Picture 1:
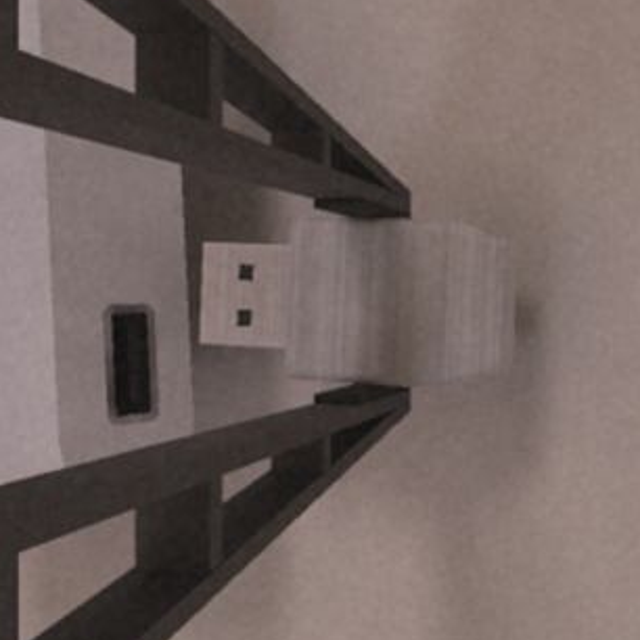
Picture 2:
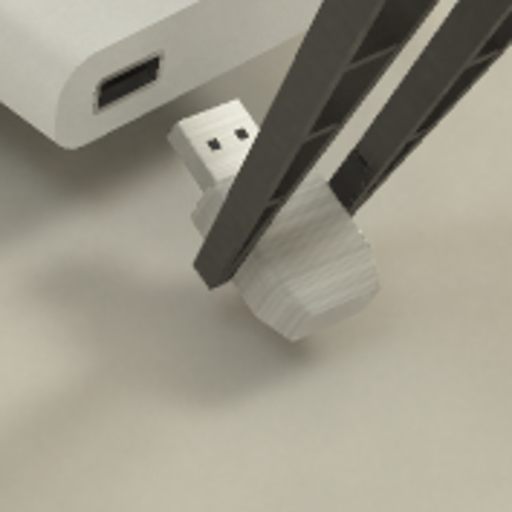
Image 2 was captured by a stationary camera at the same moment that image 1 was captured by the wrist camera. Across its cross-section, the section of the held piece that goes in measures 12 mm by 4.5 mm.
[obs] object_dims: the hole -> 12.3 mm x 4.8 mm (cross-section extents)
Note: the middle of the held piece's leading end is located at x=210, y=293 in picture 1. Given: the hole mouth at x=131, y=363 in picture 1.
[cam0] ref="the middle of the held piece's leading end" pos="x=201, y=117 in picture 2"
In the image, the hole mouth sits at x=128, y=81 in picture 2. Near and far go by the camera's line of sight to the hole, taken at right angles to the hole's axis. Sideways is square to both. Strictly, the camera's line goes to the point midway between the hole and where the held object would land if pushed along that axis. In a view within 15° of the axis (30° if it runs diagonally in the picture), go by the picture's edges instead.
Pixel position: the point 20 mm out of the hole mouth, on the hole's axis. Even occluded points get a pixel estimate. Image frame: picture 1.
x=247, y=358
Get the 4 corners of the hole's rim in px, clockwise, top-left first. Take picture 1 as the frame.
x=110, y=312, x=147, y=311, x=151, y=412, x=115, y=417
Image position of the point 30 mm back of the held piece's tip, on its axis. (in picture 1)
x=453, y=304
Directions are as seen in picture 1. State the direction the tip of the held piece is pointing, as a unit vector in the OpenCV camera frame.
[-0.99, -0.04, 0.17]
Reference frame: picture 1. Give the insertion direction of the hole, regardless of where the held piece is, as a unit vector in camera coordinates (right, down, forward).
[-0.86, 0.06, 0.51]
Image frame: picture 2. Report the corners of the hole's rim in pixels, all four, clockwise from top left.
x=100, y=84, x=160, y=54, x=156, y=79, x=97, y=109
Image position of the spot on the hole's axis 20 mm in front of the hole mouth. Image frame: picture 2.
x=224, y=150
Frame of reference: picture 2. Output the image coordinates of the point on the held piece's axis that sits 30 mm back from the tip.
x=311, y=279
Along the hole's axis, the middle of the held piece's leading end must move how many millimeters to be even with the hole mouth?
8.3 mm
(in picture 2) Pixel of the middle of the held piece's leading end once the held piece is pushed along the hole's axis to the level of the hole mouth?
x=162, y=89
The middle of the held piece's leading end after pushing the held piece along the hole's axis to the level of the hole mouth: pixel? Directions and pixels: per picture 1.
x=165, y=297
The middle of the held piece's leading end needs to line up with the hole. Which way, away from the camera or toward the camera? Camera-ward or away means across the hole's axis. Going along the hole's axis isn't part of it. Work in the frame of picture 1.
toward
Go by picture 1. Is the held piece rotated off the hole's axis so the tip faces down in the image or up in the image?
up
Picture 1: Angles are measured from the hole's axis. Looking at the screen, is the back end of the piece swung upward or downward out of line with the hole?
downward
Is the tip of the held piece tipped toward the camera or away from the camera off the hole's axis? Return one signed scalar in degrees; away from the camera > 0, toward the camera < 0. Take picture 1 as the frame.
-21
